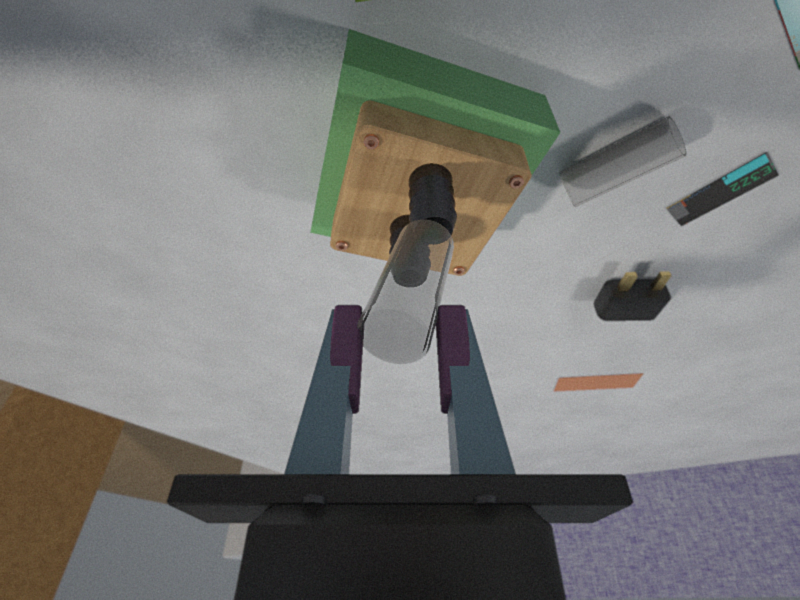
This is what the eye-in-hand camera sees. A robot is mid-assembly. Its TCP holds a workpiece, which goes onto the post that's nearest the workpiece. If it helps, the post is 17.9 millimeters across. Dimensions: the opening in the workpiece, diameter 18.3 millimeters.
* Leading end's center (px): (425, 245)
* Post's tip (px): (433, 231)
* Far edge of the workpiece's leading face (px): (425, 268)
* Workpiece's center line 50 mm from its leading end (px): (394, 332)
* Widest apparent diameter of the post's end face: 38 px
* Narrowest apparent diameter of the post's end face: 28 px
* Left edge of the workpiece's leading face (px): (398, 244)
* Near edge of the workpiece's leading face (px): (425, 219)
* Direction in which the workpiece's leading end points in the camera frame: [0.22, -0.58, 0.79]
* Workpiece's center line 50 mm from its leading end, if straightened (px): (432, 368)
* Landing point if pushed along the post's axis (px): (425, 237)
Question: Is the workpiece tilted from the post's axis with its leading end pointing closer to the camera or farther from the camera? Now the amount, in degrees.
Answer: Farther, 18°
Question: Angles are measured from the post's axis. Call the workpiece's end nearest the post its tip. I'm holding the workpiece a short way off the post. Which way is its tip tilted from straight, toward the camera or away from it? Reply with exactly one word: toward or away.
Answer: away
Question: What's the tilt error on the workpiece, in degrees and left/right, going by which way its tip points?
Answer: 11° right
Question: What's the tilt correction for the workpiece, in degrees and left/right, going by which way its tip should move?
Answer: 11° left
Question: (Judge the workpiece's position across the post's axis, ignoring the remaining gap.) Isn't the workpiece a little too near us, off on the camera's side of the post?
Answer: No
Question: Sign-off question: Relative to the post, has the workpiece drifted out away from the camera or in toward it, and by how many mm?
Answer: Out away from the camera, 3.0 mm
